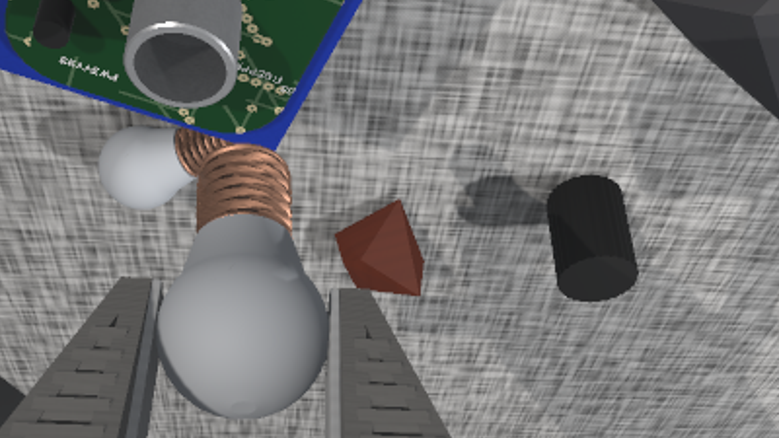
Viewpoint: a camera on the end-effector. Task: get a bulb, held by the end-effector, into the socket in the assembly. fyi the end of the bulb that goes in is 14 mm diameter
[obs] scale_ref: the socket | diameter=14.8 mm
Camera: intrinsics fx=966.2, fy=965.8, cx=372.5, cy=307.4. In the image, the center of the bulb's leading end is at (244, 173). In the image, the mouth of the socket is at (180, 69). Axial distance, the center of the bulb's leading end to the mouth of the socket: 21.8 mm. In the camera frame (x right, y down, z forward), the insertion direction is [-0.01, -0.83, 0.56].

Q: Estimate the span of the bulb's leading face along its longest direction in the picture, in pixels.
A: 91 px
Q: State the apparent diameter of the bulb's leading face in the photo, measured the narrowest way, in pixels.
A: 62 px
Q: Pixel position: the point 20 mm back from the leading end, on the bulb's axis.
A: (244, 280)
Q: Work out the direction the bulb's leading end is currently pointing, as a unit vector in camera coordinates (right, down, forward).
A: [-0.07, -0.81, 0.58]
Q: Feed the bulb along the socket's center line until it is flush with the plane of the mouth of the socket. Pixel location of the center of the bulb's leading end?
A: (253, 72)
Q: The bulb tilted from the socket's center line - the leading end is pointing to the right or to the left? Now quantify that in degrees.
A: left, 3°
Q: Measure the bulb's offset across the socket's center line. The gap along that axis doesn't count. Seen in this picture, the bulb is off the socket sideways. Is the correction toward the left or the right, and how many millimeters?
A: Toward the left, 11.5 mm
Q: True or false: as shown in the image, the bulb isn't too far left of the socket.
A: True
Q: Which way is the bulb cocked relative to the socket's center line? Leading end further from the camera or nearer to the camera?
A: further
